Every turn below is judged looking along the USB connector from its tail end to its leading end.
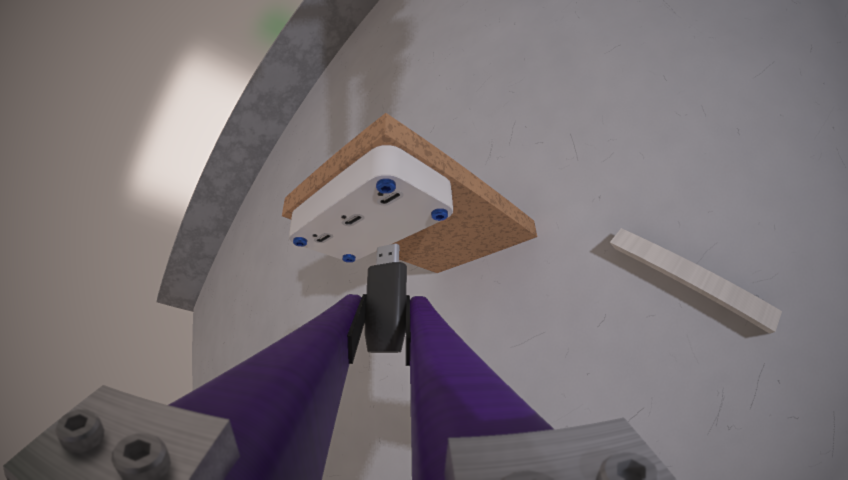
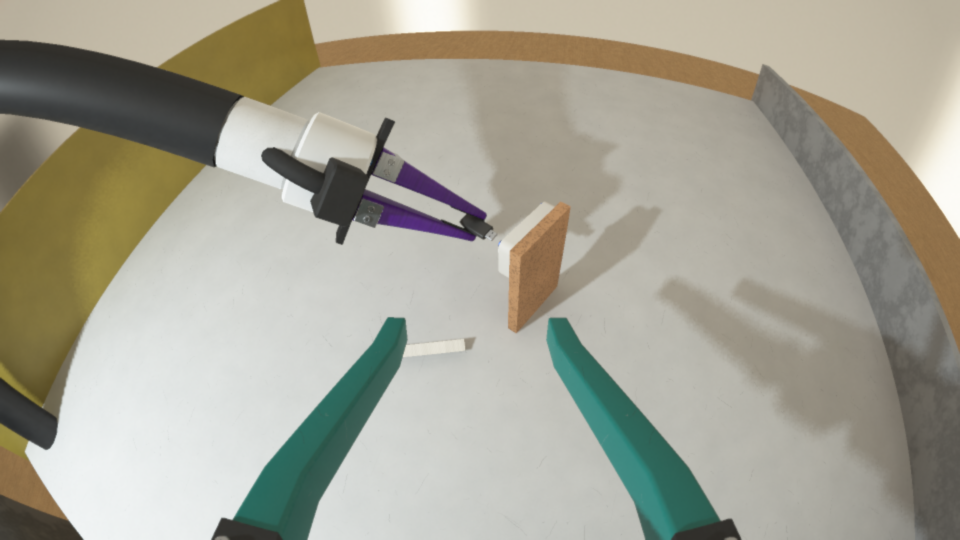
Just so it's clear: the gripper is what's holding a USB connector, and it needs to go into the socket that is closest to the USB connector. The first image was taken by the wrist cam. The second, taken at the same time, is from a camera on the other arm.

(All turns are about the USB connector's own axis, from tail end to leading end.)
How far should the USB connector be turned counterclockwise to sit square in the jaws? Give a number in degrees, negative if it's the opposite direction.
-29

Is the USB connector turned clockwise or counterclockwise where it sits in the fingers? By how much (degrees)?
counterclockwise, 29°

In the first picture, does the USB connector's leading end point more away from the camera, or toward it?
away
